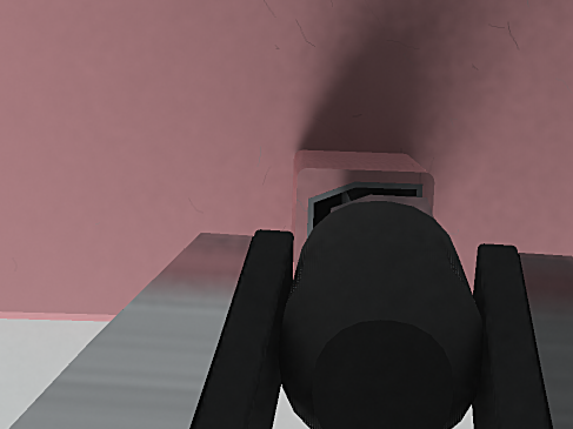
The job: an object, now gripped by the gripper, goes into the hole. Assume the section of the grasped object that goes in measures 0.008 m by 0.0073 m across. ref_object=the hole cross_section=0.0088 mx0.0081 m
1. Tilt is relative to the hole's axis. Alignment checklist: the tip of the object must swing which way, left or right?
left
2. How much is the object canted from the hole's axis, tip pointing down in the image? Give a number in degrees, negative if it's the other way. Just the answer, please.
-1
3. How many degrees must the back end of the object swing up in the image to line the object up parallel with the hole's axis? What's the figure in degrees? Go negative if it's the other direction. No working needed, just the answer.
1
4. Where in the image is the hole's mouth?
(363, 242)
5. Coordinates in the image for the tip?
(376, 245)
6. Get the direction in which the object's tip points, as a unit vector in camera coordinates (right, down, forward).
[0.03, -0.19, 0.98]
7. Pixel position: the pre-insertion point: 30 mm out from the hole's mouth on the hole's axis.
(405, 339)
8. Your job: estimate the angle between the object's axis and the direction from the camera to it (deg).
12°
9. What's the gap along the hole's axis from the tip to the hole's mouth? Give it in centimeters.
Unclear from nearly end-on: roughly 0 to 0.5 cm. A side view would settle it.
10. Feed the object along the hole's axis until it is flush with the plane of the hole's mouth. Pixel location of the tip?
(374, 241)
